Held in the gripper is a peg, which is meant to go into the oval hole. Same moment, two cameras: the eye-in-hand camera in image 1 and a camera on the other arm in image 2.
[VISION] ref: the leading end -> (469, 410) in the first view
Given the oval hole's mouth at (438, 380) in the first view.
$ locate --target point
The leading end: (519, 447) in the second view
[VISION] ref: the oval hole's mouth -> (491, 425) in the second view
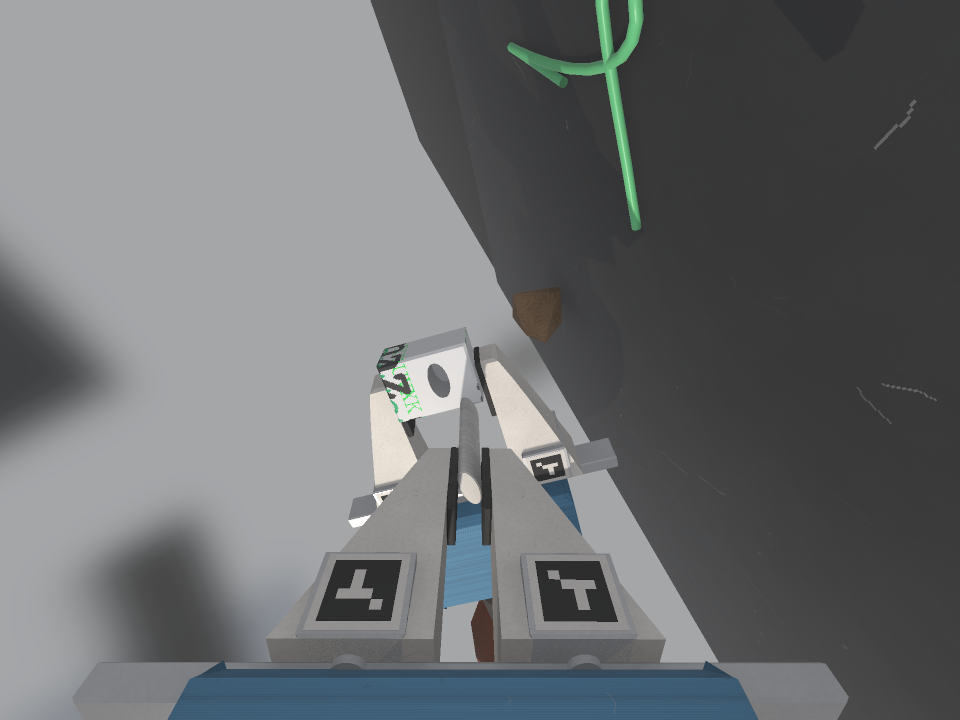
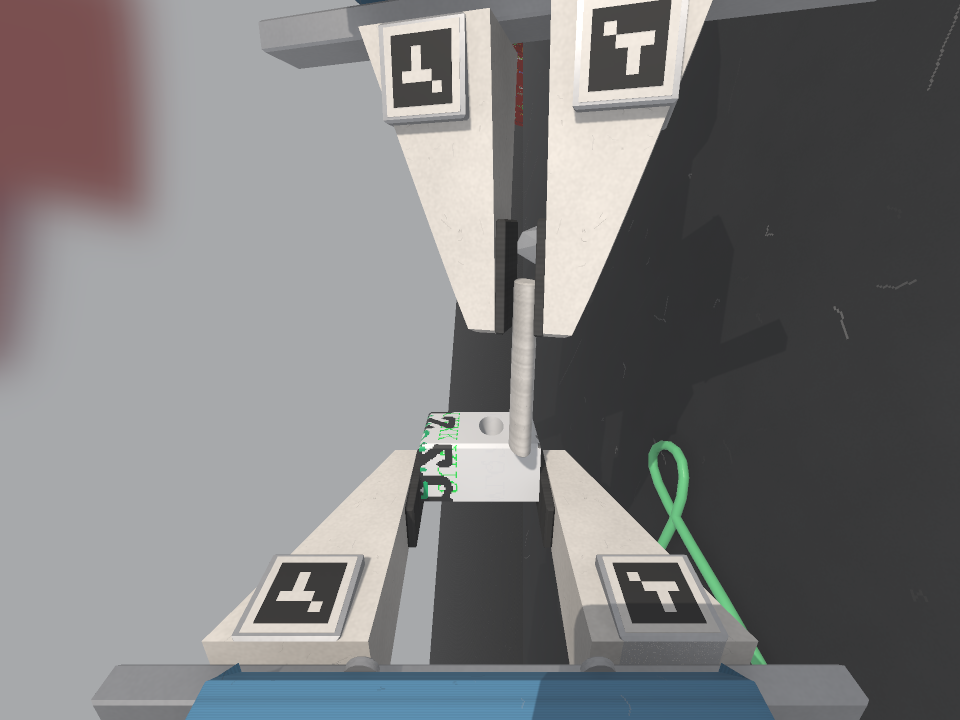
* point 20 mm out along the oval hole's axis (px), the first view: (433, 411)
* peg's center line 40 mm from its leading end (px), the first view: (469, 486)
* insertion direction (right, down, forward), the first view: [-0.01, -0.40, 0.92]
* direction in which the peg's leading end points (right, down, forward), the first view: [-0.02, -0.40, 0.92]
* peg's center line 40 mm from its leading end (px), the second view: (526, 284)
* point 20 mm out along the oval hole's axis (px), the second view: (491, 355)
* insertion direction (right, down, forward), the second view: [0.00, 0.96, 0.27]
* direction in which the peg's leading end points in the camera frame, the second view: [-0.01, 0.96, 0.27]
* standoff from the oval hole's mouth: 0.2 mm
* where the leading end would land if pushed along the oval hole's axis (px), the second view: (519, 448)
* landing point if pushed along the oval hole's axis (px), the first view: (469, 410)
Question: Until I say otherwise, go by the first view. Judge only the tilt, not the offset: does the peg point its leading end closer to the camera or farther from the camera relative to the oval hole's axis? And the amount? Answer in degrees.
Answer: 0°
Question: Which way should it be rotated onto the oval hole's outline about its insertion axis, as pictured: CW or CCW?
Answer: CW
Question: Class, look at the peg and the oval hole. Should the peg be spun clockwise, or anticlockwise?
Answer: clockwise
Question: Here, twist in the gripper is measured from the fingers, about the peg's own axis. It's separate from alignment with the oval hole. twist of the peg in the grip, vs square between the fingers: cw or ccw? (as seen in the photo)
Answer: ccw
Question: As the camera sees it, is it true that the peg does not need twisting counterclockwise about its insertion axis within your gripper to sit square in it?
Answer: Yes
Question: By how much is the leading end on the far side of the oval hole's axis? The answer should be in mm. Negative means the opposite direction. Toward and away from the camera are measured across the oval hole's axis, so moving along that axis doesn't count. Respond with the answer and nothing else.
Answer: +10.3
